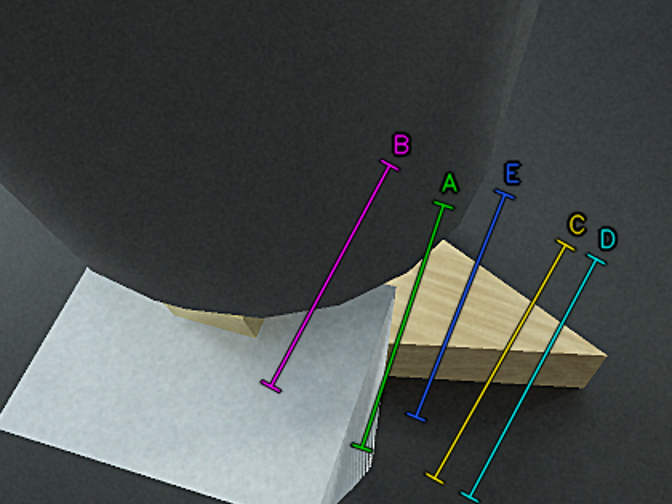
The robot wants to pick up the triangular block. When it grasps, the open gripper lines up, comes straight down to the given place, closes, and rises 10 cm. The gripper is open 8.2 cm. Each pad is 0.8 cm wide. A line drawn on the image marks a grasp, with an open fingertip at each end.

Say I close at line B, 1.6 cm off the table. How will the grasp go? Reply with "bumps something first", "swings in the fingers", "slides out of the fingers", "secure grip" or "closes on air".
closes on air
